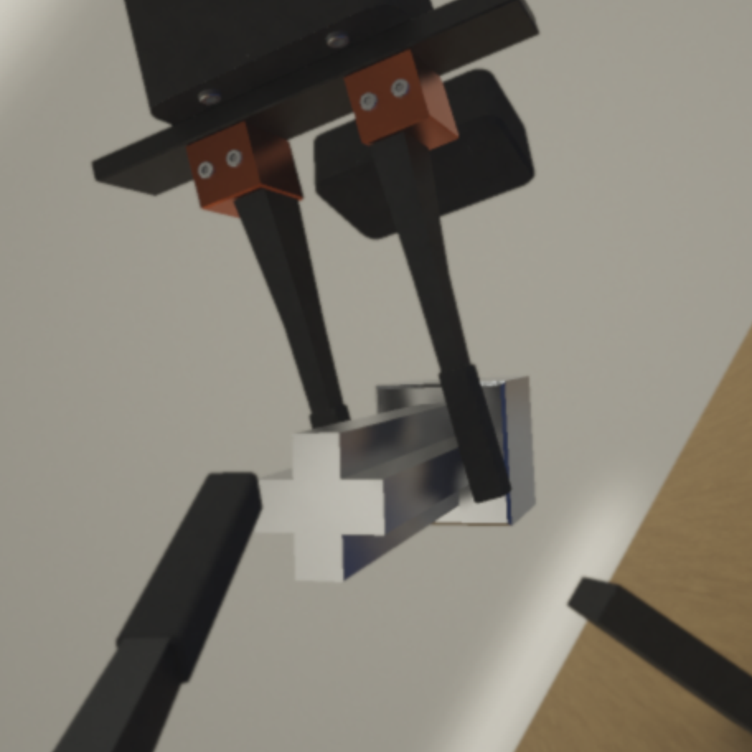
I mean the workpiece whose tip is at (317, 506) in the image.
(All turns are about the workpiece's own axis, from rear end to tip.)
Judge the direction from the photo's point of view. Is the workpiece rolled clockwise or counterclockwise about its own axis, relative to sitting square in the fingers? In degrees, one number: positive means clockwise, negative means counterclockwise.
15
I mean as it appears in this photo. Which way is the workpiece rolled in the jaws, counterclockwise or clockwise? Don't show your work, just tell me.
clockwise
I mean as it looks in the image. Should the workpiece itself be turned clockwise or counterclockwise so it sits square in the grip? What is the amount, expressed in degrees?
15° counterclockwise
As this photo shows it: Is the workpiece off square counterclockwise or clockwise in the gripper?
clockwise
